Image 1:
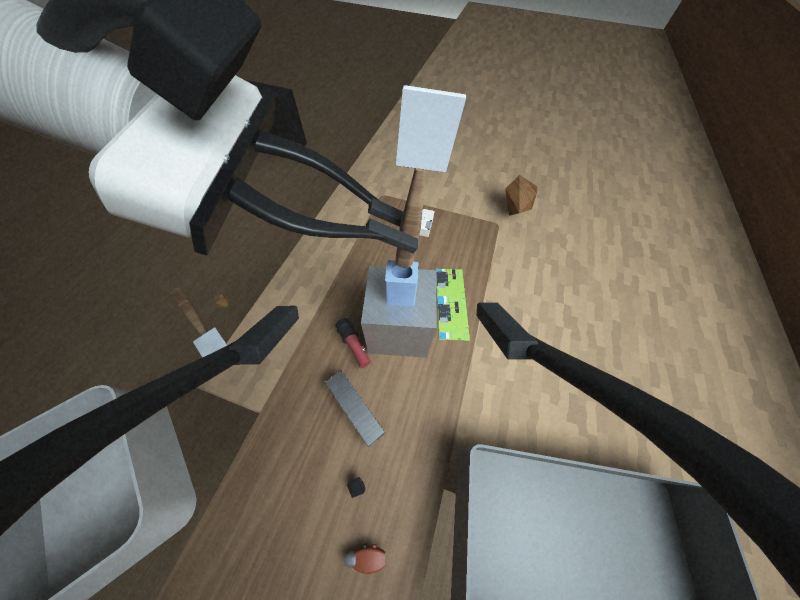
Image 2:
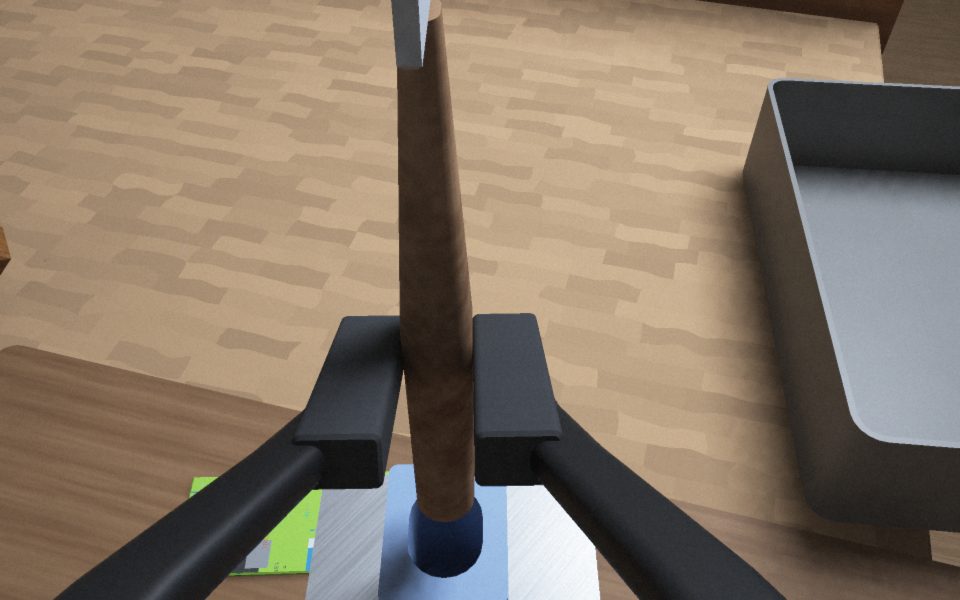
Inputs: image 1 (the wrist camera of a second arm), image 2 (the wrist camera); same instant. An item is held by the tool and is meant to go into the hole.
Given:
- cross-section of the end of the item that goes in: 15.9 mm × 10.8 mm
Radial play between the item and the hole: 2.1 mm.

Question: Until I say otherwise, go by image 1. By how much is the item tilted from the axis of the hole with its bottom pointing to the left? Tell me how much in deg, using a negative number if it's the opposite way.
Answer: +4
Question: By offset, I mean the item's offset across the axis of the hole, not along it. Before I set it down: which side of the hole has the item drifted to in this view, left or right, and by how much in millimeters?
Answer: Right, 1.1 millimeters
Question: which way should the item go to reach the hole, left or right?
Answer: left
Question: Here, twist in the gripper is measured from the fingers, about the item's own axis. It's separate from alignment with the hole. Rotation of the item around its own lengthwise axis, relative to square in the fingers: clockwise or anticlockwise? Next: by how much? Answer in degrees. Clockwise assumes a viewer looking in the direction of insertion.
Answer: clockwise, 1°
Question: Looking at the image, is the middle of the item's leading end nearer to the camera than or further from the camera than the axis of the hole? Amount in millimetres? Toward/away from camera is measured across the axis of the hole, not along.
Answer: nearer, 0.6 mm
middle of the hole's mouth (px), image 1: x=402, y=271
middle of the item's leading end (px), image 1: x=403, y=264
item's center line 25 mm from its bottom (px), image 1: x=406, y=246
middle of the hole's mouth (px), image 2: x=445, y=529
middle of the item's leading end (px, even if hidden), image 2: x=446, y=497
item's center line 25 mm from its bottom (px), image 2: x=442, y=414
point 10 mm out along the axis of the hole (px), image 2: x=443, y=505
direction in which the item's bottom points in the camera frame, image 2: [0.00, 0.73, 0.68]
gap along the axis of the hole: 11.3 mm
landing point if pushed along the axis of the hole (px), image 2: x=448, y=524
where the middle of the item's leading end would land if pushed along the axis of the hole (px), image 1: x=403, y=272
